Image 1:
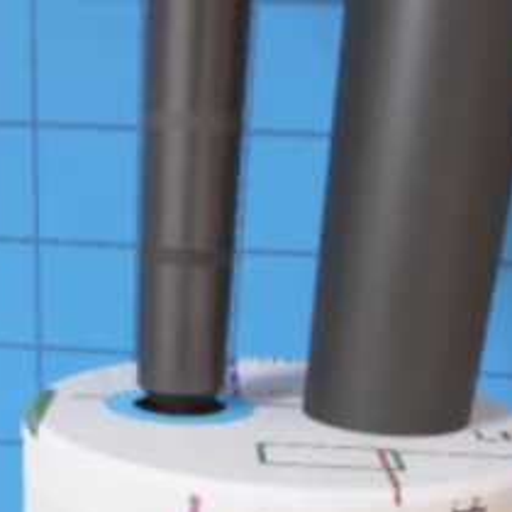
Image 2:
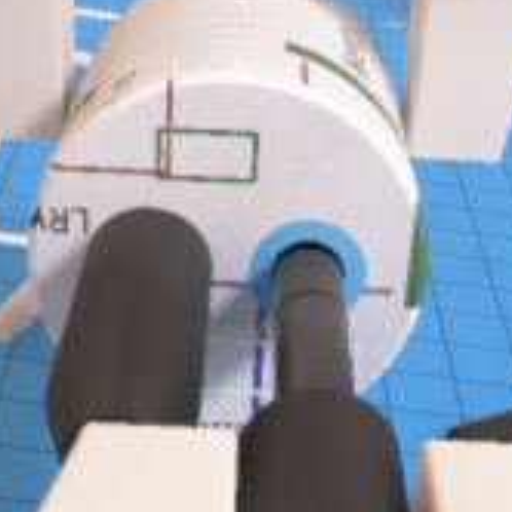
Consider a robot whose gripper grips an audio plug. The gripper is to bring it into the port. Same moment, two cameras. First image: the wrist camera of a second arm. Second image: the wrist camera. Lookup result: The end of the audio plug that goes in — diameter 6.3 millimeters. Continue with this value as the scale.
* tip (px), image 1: (180,397)
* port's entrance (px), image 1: (179,405)
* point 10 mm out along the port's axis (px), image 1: (187,252)
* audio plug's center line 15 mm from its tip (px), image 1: (191,157)
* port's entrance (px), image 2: (307,274)
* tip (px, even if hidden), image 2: (307,277)
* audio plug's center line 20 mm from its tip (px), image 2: (313,388)
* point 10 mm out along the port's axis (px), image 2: (310,325)
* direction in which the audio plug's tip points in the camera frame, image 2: [0.04, -0.51, 0.86]
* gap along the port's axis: 0.6 mm
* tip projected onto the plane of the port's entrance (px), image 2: (307,274)
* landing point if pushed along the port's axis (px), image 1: (179,405)
